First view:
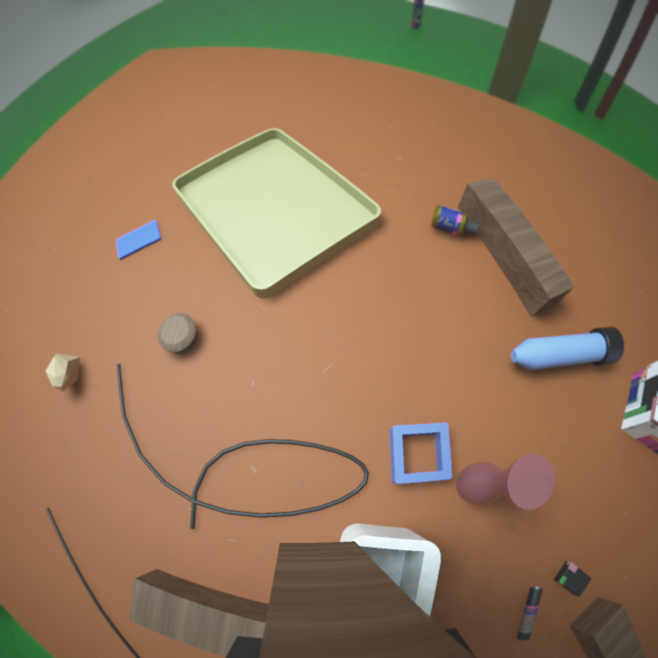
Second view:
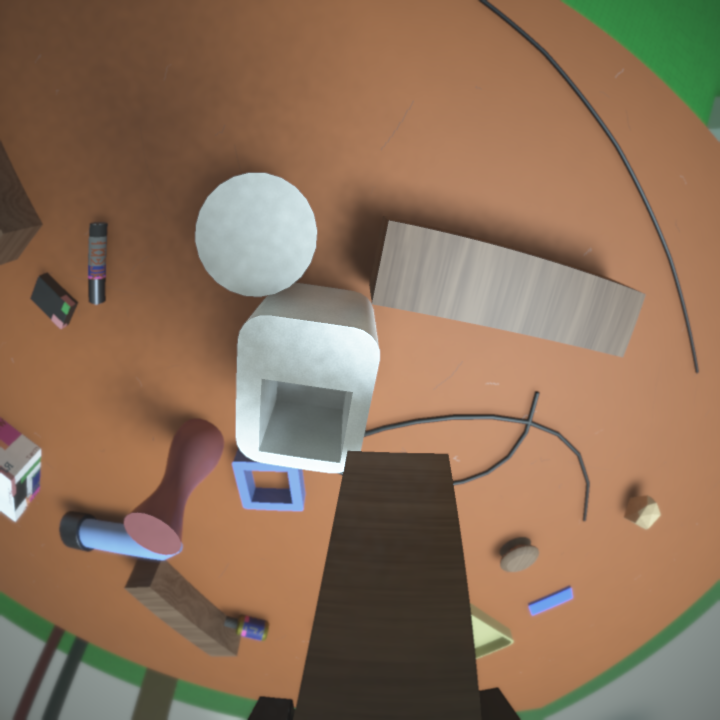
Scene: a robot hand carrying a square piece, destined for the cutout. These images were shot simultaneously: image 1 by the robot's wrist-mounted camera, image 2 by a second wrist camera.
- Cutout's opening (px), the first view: x=387, y=579
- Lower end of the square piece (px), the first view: x=318, y=576
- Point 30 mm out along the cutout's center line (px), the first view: x=397, y=595
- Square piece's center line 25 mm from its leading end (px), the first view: x=322, y=593
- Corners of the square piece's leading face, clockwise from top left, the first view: x=279, y=542, x=355, y=541, x=355, y=606, x=281, y=609
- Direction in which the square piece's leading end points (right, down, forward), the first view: [-0.10, 0.38, 0.92]
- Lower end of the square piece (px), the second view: x=396, y=490
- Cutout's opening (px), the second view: x=302, y=423
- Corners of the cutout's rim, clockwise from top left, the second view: x=261, y=378, x=352, y=392, x=340, y=463, x=258, y=451
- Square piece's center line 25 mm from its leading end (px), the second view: x=394, y=541
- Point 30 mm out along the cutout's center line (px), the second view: x=292, y=471
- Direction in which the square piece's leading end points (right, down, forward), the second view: [0.09, -0.39, 0.92]
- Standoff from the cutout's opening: 28 mm
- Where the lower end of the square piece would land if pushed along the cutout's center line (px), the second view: x=390, y=444
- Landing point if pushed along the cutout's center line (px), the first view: x=319, y=563
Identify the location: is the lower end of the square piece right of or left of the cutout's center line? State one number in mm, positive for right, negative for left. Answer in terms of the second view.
36
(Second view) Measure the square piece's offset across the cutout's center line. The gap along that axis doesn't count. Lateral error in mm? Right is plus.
36 mm
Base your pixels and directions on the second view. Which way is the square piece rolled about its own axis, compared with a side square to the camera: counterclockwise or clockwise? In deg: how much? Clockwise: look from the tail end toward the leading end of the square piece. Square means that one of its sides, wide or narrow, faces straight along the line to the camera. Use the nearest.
1.4° clockwise
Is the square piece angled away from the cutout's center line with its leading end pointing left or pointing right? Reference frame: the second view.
Right
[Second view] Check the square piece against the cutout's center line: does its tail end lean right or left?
Left
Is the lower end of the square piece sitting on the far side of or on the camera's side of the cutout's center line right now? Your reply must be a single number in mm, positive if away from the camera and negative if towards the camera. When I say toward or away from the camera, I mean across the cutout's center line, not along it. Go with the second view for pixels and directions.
9
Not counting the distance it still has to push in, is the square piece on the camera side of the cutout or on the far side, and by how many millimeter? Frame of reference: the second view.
On the far side, 9 mm.
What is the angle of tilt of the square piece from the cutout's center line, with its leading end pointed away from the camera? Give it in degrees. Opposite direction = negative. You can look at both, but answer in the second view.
0.8
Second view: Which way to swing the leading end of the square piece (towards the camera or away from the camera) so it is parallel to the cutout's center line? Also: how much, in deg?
0.8° towards
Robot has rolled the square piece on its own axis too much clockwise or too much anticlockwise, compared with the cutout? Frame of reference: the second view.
anticlockwise
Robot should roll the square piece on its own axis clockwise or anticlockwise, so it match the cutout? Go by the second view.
clockwise
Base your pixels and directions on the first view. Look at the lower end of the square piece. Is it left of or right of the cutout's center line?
Left
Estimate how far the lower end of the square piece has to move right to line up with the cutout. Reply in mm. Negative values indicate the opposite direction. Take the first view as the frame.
33
